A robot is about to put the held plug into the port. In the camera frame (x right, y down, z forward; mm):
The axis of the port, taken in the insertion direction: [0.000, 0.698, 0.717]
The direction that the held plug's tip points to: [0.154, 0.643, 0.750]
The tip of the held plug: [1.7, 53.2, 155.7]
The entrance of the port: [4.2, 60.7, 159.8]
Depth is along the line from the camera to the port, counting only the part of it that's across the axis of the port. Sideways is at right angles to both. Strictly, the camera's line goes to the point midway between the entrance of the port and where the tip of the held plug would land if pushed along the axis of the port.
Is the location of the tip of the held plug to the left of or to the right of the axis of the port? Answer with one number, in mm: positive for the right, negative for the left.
-3
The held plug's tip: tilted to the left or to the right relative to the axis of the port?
right
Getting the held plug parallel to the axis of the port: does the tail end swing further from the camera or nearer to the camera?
further
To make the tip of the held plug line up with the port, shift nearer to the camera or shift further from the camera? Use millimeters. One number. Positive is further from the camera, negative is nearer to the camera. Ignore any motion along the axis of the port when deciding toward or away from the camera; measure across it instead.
-2
